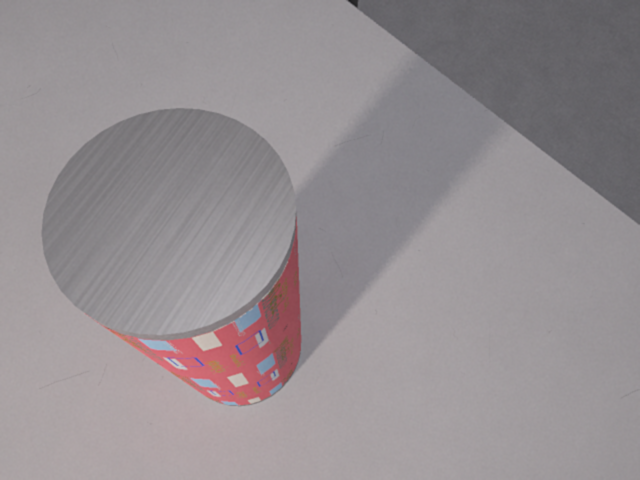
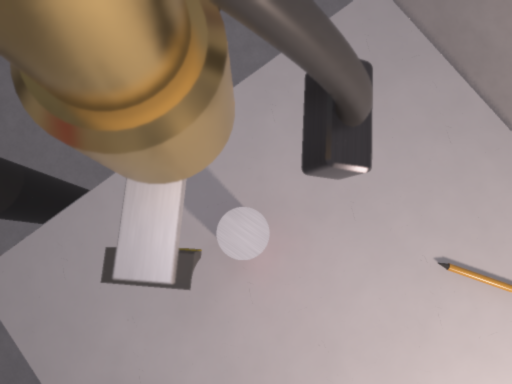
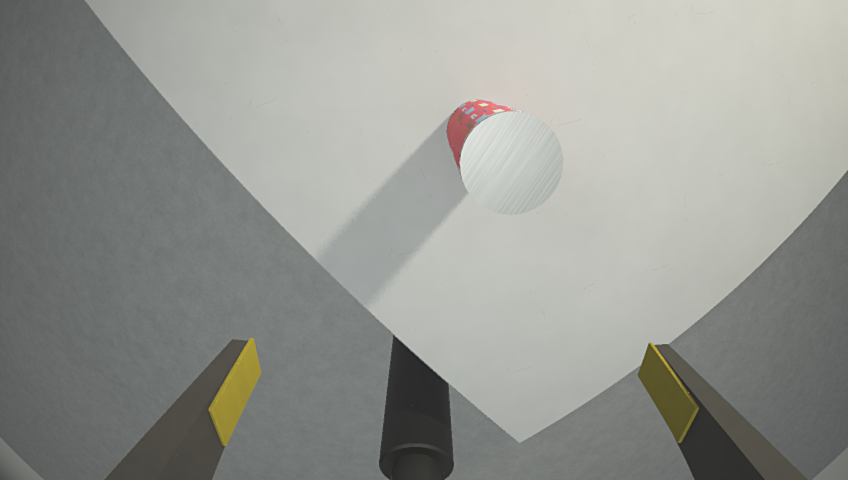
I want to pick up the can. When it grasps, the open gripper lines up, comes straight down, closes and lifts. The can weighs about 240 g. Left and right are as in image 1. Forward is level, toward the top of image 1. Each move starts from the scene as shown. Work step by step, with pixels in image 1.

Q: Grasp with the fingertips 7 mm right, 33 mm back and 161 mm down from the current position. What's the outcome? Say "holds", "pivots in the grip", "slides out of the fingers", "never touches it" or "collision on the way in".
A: Open fingertips: [161, 291] and [529, 283]
Their height above the table: 92 mm
Way in: a finger hits the can at [102, 256].
Answer: collision on the way in

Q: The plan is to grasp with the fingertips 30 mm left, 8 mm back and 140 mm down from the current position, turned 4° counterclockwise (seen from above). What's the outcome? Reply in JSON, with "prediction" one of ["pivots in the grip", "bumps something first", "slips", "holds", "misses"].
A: Open fingertips: [7, 188] and [407, 157]
Their height above the table: 113 mm
Way in: clear.
The fingers overlap it by 21 mm from their tips.
They meet a corner or a slope.
That's too steep for friction to hold.
Answer: {"prediction": "slips"}
